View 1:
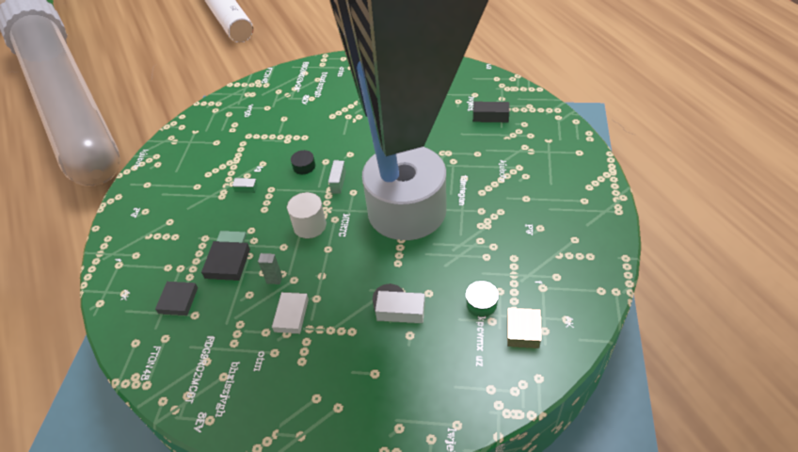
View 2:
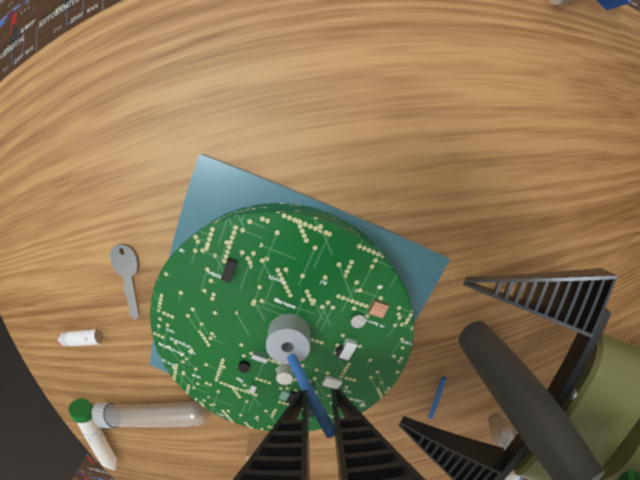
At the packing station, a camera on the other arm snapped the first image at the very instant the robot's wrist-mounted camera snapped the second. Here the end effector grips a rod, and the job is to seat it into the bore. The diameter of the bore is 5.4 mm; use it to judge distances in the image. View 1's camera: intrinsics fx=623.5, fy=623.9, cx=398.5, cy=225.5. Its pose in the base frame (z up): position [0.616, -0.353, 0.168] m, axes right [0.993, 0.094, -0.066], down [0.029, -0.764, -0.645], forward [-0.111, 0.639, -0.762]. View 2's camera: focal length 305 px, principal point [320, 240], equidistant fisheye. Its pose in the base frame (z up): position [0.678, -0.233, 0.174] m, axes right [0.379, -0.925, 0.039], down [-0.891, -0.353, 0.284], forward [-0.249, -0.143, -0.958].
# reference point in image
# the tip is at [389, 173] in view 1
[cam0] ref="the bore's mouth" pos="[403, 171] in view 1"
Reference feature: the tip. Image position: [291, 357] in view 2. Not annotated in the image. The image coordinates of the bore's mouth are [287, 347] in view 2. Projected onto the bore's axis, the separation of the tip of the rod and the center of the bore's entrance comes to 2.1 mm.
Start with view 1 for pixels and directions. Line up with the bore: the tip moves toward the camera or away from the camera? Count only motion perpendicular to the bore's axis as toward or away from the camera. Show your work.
View 1: tip at [389, 173], bore at [403, 171]
View 2: tip at [291, 357], bore at [287, 347]
Let g be the gap along the axis, d the offset away from view 1's camera, and s the offset to the right in view 1
s ≈ -3.2 mm
In view 1 it looks -0.1 mm out along the axis: 0.71 g + 0.7 d + 0.01 s = -0.1
In view 2 it looks 1.9 mm across the axis (right is positive): -0.99 d + 0.1 s = 1.9
Solving: g = 2.1 mm, d = -2.2 mm
=> Away
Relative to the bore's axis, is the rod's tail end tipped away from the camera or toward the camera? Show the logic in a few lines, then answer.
Tip at [389, 173]
10 mm back along its center line: [386, 153]
If it were straight, that would be at [385, 139]
The difference has a component of 11.9 px toward the camera
At about 3.29 px/mm, that's 11.9 / 3.29 = 3.6 mm
Its tail end leans asin(3.6 / 10) = 21° that way, so its tip points away from the camera
=> Toward
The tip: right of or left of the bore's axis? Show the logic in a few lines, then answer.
Tip at [389, 173], bore at [403, 171]
Gap along the axis ≈ 2.1 mm
Pushed straight in, it lands at [390, 180]
Its miss has a component of 14.3 px left
Scale that way ≈ 4.46 px/mm
Offset = 14.3 / 4.46 = 3.2 mm
=> Left
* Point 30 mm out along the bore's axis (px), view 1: [394, 58]
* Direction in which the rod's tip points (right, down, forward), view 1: [0.06, 0.32, 0.94]
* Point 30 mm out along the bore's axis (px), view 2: [283, 398]
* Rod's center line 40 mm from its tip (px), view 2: [330, 431]
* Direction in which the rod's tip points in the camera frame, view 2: [-0.39, -0.36, 0.85]
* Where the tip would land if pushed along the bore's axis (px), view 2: [291, 354]
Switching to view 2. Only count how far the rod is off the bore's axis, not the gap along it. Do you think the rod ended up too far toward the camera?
No
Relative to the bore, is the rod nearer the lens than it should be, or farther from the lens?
Farther
